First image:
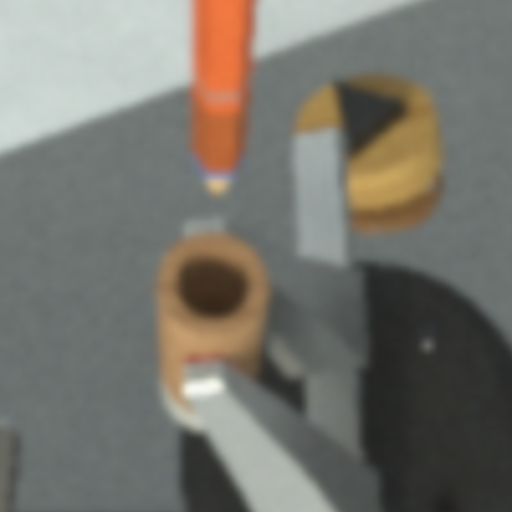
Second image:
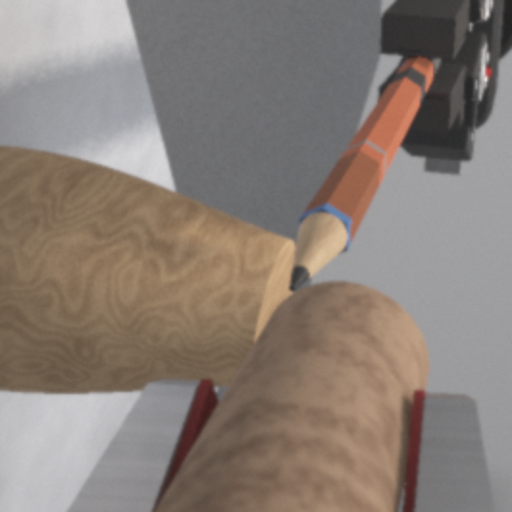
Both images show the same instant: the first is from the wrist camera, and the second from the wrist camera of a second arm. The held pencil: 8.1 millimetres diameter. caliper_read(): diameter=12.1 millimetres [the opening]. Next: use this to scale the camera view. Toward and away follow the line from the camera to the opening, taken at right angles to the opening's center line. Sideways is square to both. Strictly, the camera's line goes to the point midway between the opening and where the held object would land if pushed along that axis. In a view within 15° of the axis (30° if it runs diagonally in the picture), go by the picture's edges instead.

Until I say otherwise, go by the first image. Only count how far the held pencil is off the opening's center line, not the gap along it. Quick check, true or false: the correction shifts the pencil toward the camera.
True
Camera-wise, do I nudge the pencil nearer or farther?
nearer
